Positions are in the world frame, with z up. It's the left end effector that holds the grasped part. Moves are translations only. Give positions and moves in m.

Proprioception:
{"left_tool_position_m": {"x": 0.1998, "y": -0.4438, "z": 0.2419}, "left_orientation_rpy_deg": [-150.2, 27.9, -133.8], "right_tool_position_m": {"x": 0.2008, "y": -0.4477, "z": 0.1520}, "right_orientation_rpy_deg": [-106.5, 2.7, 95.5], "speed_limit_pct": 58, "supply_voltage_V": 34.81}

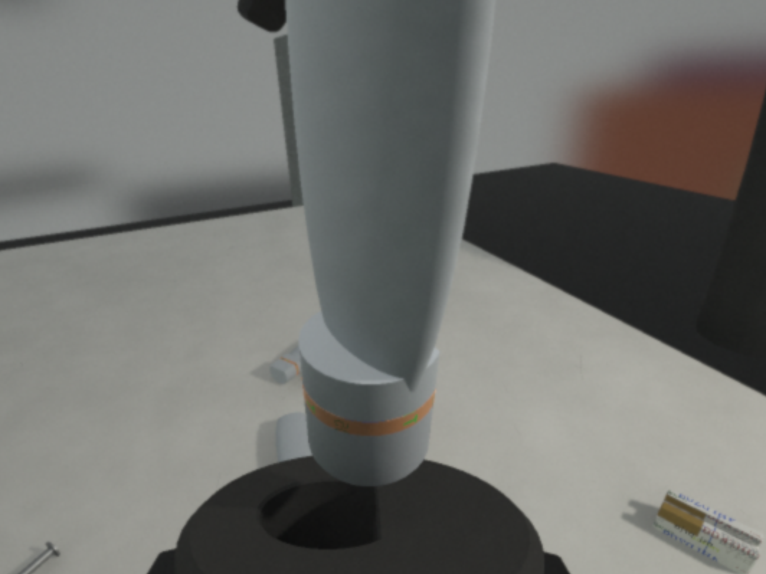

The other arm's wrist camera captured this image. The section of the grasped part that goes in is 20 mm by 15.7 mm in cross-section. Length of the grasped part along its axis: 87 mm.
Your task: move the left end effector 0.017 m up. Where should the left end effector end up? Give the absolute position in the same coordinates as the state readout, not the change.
{"x": 0.1998, "y": -0.4438, "z": 0.2589}

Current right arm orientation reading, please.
[-106.5, 2.7, 95.5]
